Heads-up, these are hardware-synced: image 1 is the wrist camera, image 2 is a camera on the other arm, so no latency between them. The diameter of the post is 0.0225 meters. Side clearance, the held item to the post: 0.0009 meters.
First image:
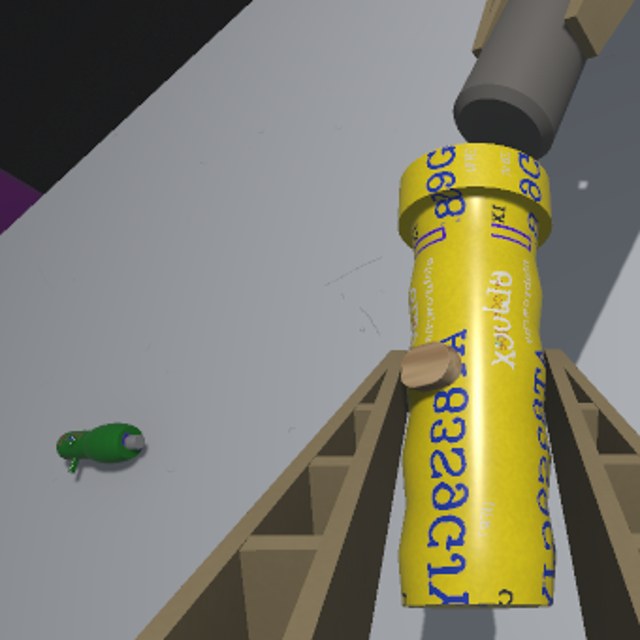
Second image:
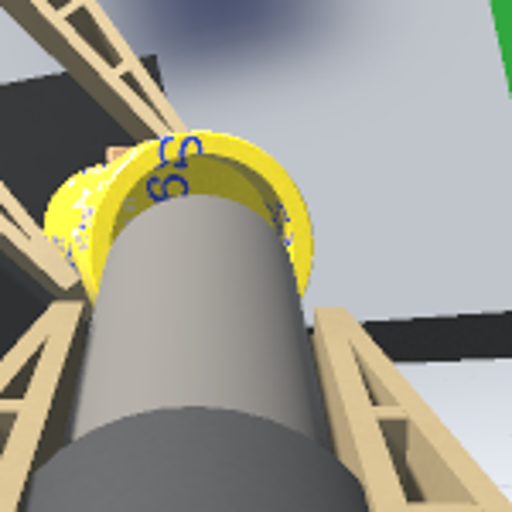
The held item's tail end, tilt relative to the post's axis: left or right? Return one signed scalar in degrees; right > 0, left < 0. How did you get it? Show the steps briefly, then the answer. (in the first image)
Leading end at (474, 188)
50 mm back along its center line: (476, 434)
If it were straight, that would be at (371, 409)
The difference has a component of 106.5 px right
At about 5.93 px/mm, that's 106.5 / 5.93 = 18.0 mm
Its tail end leans asin(18.0 / 50) = 21° that way, so its leading end points left
Answer: 21
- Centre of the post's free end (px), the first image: (499, 132)
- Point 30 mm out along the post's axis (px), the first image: (447, 243)
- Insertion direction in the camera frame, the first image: [0.35, -0.80, 0.49]
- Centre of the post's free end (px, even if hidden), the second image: (198, 282)
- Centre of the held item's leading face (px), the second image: (203, 247)
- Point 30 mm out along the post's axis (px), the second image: (199, 209)
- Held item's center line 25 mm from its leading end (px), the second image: (162, 241)
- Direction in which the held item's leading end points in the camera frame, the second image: [0.21, -0.05, -0.98]
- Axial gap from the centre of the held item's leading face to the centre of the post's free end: 15.1 mm
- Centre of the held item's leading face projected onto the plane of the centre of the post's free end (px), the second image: (203, 288)
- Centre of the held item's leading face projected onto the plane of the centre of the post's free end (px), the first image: (499, 135)

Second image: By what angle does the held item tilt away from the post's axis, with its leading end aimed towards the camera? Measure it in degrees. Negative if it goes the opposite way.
16

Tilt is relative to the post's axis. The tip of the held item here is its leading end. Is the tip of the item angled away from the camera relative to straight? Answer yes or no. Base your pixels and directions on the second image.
no

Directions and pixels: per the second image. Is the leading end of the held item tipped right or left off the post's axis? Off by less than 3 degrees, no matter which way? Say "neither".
Right

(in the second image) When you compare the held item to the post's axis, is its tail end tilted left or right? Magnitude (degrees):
14 degrees left
